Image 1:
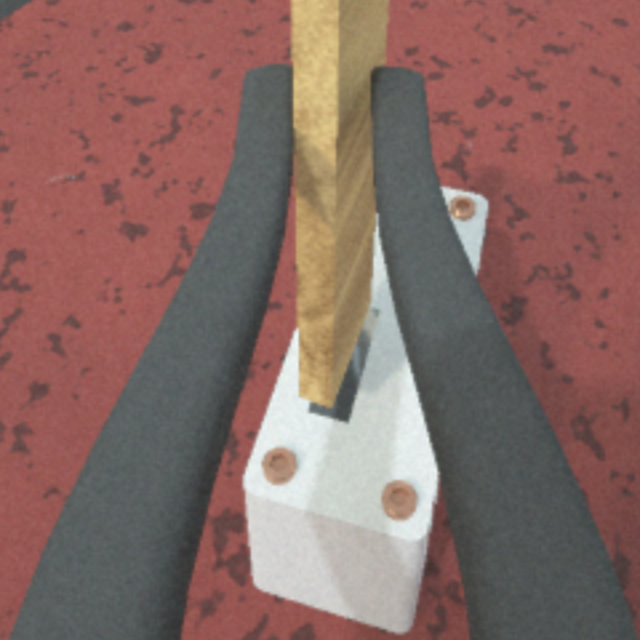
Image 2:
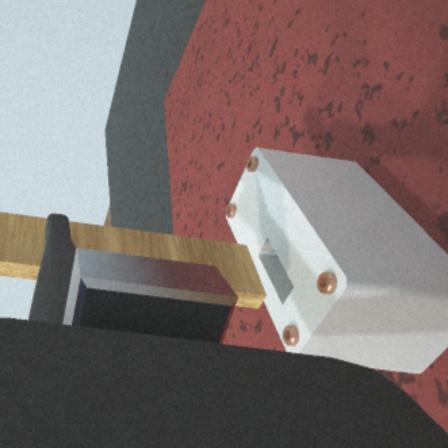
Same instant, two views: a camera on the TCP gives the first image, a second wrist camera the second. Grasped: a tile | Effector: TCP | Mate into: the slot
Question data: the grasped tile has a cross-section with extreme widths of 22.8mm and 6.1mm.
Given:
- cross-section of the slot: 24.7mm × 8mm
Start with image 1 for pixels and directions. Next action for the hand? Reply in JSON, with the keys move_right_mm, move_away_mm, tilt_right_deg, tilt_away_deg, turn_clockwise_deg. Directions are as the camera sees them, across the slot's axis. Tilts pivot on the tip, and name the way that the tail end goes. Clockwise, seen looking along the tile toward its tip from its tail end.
{"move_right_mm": 1.7, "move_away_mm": 3.0, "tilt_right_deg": 0, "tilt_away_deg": 0, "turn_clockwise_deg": -4}
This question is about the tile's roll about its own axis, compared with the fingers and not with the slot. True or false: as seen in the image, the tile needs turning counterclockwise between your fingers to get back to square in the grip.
True
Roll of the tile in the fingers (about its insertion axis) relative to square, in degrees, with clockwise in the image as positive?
19°
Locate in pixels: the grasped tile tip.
[336, 348]
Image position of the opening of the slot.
[345, 358]
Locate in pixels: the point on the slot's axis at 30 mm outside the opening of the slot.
[348, 260]
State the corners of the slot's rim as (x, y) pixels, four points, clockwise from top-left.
[342, 300], [380, 309], [348, 423], [307, 412]
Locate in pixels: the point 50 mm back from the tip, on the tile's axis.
[341, 161]
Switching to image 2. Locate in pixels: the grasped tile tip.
[252, 275]
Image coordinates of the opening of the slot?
[274, 269]
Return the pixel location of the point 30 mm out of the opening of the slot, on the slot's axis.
[185, 258]
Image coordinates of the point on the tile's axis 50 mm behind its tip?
[100, 255]
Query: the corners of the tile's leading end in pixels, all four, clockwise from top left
[247, 244], [267, 295], [258, 308], [239, 257]
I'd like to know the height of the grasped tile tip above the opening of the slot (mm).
8.1 mm
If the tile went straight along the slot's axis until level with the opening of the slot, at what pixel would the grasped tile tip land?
[277, 278]
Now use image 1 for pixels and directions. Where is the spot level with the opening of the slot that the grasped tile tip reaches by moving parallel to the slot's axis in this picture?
[336, 372]
